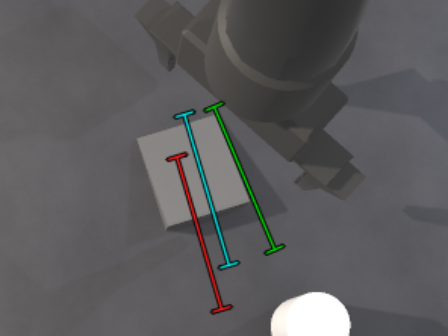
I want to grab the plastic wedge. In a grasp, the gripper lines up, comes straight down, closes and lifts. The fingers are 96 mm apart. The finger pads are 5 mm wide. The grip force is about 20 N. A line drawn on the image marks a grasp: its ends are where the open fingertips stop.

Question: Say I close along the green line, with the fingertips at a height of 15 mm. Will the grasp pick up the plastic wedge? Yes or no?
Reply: No
